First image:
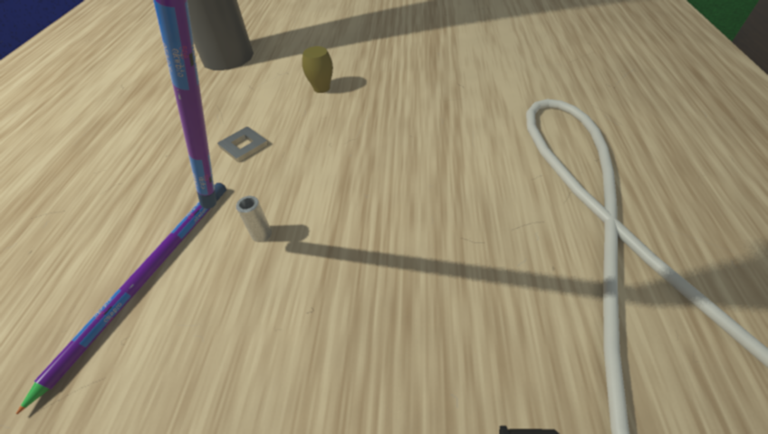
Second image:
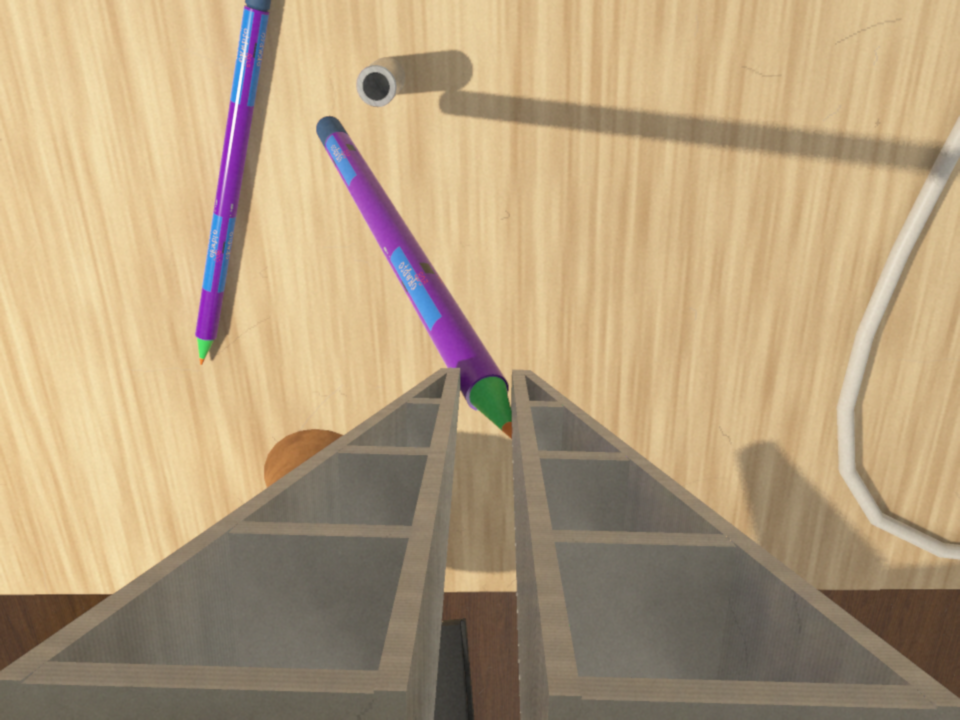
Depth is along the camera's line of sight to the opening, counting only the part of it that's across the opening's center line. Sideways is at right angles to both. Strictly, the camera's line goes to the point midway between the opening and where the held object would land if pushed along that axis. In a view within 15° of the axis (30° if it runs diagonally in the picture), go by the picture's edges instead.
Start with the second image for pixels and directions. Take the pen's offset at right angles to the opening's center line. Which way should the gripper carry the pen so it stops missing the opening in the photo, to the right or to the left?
It should carry it to the right.
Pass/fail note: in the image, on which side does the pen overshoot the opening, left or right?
Left
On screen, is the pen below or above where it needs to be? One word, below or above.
below
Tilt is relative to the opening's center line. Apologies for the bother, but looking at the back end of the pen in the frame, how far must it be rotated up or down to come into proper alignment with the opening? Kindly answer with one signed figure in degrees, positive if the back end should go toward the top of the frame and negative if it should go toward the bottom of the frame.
+10°
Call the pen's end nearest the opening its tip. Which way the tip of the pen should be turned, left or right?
It should be turned to the right.
